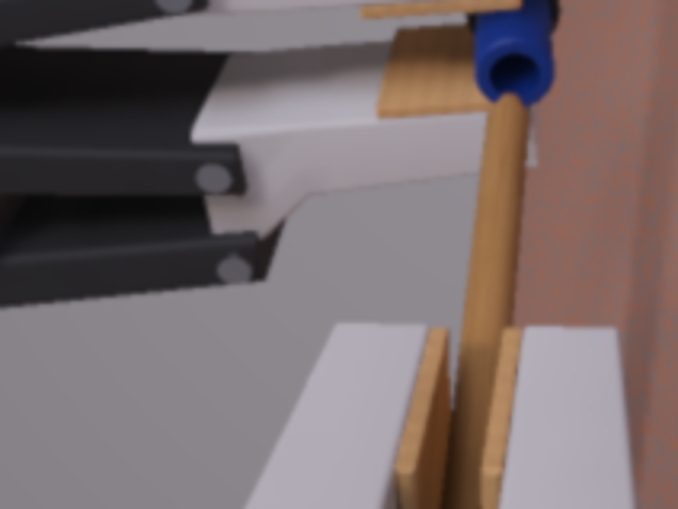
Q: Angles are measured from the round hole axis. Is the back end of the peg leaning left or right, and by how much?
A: Left, 5°
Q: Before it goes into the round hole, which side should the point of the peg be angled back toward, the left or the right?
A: It should be angled back toward the left.
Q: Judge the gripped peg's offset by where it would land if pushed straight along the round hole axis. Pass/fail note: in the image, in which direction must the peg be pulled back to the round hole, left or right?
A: Right
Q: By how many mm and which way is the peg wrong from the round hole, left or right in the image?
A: 0.6 mm left
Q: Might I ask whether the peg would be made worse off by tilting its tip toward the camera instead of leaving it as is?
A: Yes
